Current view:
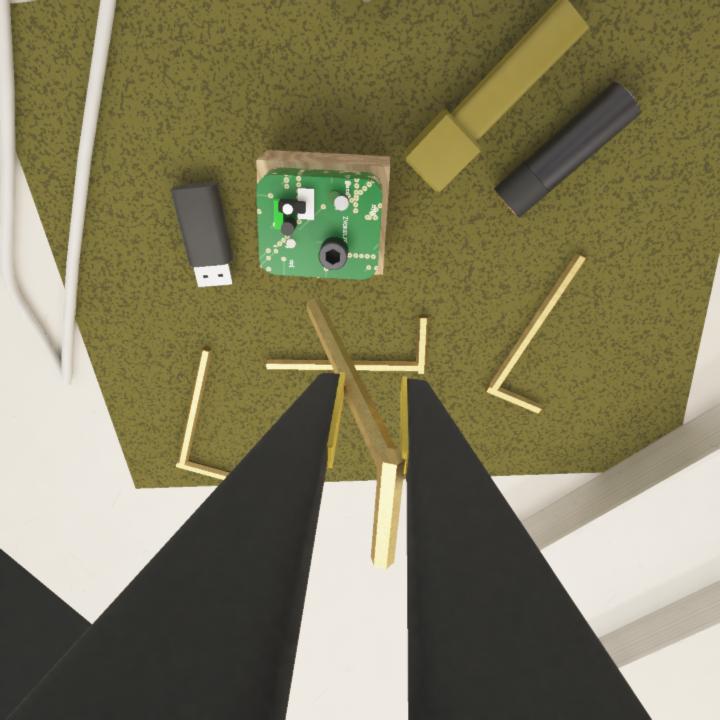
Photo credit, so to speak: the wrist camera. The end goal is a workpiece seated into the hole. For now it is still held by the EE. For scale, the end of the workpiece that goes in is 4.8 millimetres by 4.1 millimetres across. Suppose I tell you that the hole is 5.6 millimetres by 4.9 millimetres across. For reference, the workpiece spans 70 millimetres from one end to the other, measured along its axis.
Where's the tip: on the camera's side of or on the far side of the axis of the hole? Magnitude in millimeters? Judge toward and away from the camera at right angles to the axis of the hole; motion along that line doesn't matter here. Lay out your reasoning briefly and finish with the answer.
Tip at (314, 305), hole at (332, 256)
Gap along the axis ≈ 36.7 mm
Pushed straight in, it lands at (326, 261)
Its miss has a component of 5.7 px away from the camera
Scale that way ≈ 2.88 px/mm
Offset = 5.7 / 2.88 = 2.0 mm
Answer: far side, 2.0 mm

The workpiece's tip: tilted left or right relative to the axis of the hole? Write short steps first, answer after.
Tip at (314, 305)
50 mm back along its center line: (363, 409)
If it were straight, that would be at (284, 407)
The difference has a component of 77.1 px right
At about 5.01 px/mm, that's 77.1 / 5.01 = 15.4 mm
Its rear end leans asin(15.4 / 50) = 18° that way, so its tip points left
Answer: left
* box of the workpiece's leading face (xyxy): [306, 298, 321, 313]
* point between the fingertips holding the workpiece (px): (373, 383)
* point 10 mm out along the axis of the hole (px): (330, 267)
